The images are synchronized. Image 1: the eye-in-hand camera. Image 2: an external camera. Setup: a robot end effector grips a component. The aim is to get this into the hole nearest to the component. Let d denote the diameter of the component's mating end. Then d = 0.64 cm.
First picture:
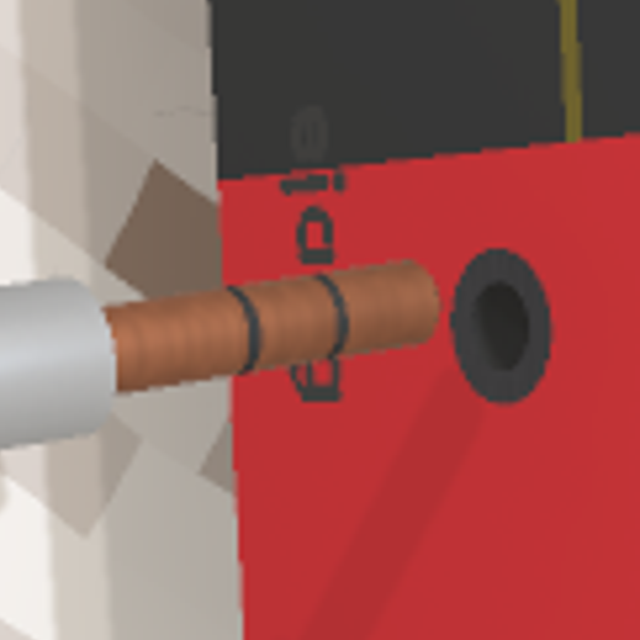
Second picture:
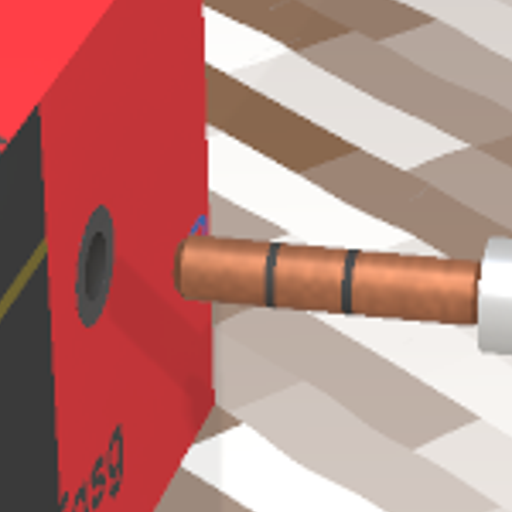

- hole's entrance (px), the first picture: (500, 326)
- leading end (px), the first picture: (422, 300)
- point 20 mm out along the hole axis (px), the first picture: (281, 342)
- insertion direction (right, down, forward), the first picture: [0.90, -0.07, 0.43]
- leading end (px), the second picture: (178, 266)
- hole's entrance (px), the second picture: (95, 266)
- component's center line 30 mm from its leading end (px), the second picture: (486, 294)
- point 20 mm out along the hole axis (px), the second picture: (294, 292)
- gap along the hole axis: 9.2 mm
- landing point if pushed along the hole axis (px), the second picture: (86, 254)
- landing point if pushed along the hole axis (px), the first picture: (521, 294)

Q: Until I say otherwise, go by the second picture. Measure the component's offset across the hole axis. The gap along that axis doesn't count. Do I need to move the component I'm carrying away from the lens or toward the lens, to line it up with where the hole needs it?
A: I need to move it away from the lens.

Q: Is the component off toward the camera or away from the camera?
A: toward the camera

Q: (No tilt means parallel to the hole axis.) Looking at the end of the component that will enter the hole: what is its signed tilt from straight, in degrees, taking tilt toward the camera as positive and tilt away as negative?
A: 4°

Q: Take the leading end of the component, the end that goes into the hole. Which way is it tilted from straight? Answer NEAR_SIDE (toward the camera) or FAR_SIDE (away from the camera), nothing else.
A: NEAR_SIDE

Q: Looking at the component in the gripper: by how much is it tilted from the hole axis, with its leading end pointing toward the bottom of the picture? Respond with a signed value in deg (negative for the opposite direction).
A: 2

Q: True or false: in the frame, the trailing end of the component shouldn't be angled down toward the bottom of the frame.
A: False

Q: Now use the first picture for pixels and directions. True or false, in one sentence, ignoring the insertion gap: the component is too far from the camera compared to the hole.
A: False, it is not too far from the camera.

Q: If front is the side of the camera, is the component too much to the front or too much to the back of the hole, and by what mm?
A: Too much to the front, 2.7 mm.
